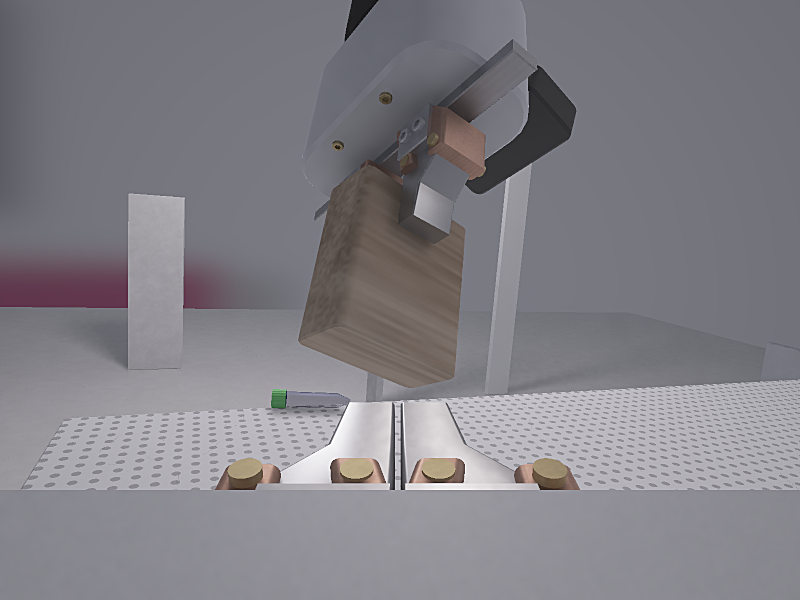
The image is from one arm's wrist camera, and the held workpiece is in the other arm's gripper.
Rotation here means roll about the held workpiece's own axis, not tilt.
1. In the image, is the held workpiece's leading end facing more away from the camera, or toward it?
toward
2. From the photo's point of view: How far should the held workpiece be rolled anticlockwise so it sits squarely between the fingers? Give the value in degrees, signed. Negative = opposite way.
+4
